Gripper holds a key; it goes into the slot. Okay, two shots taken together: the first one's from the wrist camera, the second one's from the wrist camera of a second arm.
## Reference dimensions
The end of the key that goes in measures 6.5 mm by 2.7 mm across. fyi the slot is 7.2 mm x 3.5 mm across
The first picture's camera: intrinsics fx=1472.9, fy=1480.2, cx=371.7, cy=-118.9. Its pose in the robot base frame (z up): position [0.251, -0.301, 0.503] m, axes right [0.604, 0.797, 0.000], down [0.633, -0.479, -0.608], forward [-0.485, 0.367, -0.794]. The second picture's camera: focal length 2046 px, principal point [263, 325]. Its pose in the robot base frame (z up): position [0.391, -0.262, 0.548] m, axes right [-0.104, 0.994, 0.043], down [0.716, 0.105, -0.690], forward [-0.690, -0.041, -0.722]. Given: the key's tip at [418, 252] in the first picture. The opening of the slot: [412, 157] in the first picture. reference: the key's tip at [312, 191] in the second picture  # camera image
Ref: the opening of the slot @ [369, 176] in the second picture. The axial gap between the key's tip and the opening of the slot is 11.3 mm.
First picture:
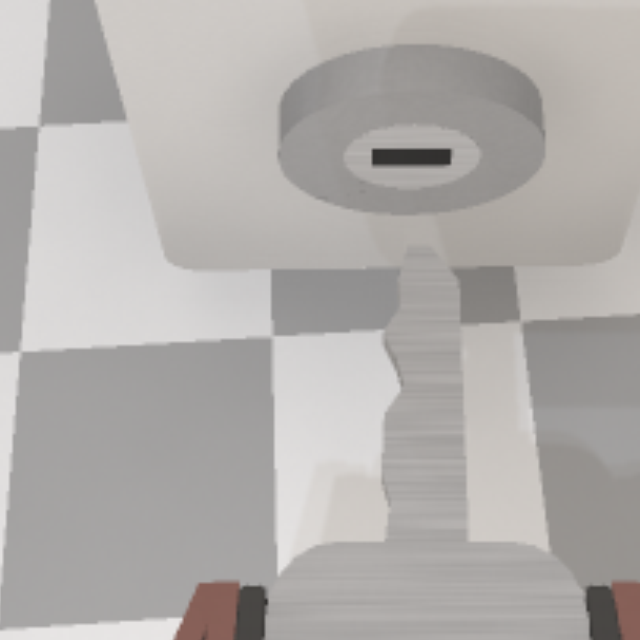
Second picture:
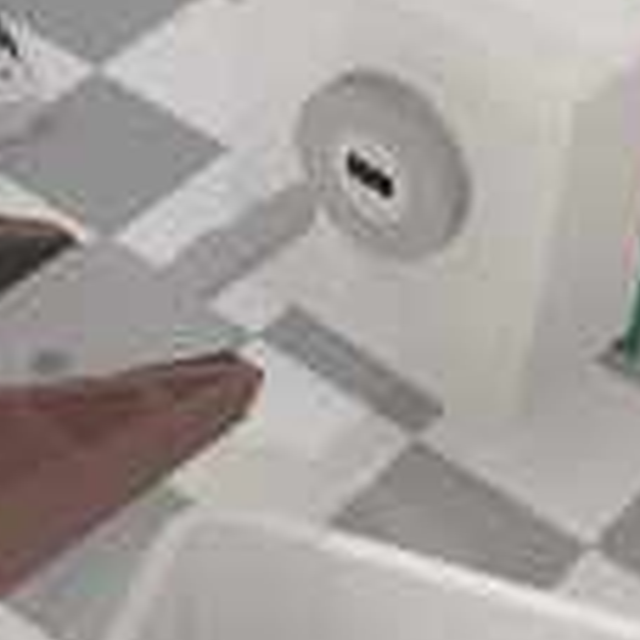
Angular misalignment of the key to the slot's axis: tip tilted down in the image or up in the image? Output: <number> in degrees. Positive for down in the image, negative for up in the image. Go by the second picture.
+1

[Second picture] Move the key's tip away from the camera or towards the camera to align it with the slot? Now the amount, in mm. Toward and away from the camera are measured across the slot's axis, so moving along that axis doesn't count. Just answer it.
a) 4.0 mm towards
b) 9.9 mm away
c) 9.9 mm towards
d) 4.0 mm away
d

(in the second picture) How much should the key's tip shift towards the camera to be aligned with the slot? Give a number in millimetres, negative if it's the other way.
-4.0

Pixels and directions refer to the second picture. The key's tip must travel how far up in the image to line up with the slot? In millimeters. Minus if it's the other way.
-2.6

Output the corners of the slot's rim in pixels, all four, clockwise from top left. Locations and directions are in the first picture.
[372, 148], [452, 147], [450, 165], [372, 166]

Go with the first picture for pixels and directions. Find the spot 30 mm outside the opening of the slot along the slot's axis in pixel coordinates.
[423, 503]

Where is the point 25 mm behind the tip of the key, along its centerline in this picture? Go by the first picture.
[425, 575]

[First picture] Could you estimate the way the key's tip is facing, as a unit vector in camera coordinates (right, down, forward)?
[0.00, -0.79, 0.61]

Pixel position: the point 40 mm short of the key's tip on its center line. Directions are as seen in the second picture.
[62, 368]

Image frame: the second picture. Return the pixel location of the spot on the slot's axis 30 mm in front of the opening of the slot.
[200, 300]

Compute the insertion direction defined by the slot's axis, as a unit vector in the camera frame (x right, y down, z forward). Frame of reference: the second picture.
[0.67, -0.51, 0.53]

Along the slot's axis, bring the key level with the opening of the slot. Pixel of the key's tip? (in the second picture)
[373, 147]

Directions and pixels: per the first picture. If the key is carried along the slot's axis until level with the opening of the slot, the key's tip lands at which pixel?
[414, 132]
